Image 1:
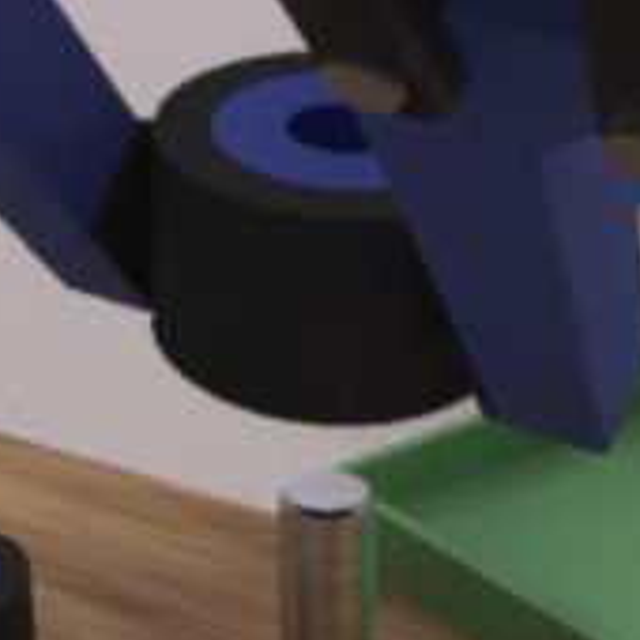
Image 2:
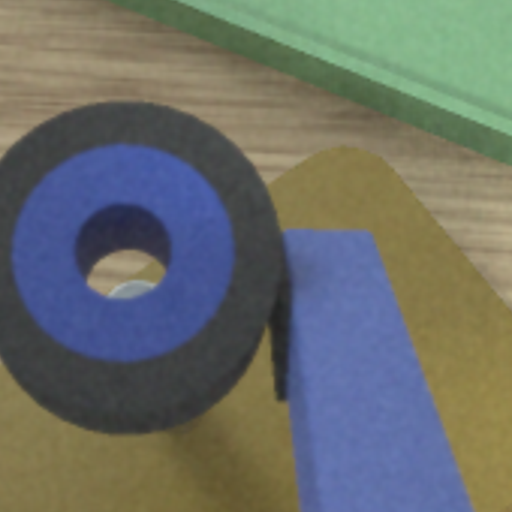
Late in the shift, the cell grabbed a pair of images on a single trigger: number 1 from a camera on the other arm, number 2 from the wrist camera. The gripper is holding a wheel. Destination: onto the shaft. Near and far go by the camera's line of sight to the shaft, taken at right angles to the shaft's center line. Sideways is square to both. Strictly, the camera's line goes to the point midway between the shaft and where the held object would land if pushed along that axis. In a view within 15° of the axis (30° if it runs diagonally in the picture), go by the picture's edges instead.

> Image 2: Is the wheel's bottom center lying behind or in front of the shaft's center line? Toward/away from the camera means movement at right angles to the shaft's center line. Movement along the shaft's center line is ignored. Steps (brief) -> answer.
Image 2: bottom at x=128, y=292, shaft at x=135, y=313
Image 1: bottom at x=330, y=332, shaft at x=327, y=489
Let g be the gap along the axis, d the offset away from image 2's camera, and s the offset to the right in image 2
s ≈ 0.3 mm
In image 2 it looks 2.3 mm out along the axis: 0.32 g + 0.95 d = 2.3
In image 1 it looks 13.3 mm out along the axis: 0.88 g + 0.47 d - 0.01 s = 13.3
Solving: g = 16.9 mm, d = -3.3 mm
Answer: in front
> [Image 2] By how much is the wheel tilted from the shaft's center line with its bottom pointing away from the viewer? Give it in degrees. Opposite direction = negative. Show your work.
If it were straight, the wheel would be seen about 20° from end-on
It's seen about 12° from end-on
Its rear end leans 20 - 12 = 8° toward the viewer, so its bottom points away from the viewer
Answer: 8
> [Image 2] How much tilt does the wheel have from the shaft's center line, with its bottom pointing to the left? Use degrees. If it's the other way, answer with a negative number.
3
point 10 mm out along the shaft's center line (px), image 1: x=327, y=388
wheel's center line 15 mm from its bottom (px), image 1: x=341, y=170
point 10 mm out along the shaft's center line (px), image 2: x=123, y=287
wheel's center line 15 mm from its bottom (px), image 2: x=124, y=259
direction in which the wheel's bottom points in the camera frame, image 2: [0.00, 0.35, 0.94]
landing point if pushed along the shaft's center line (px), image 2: x=147, y=336
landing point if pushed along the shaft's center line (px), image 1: x=329, y=506
